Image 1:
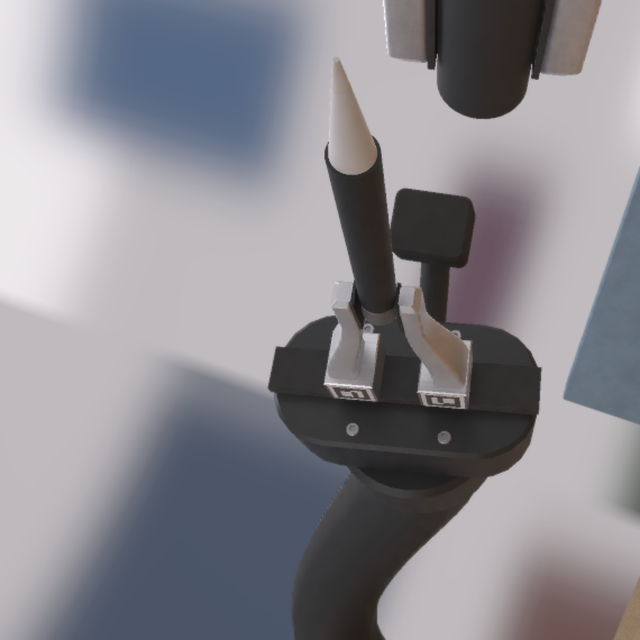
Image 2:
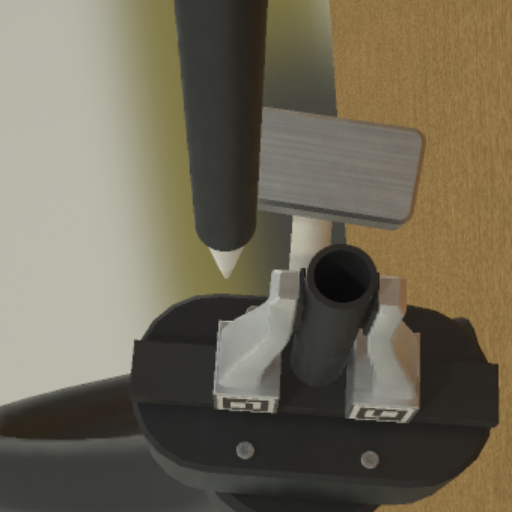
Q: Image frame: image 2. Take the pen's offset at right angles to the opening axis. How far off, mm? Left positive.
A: 22.7 mm
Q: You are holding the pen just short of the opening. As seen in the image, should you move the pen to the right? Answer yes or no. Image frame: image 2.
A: Yes
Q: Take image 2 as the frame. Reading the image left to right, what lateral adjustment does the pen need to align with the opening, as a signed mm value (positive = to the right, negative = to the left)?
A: +22.7 mm
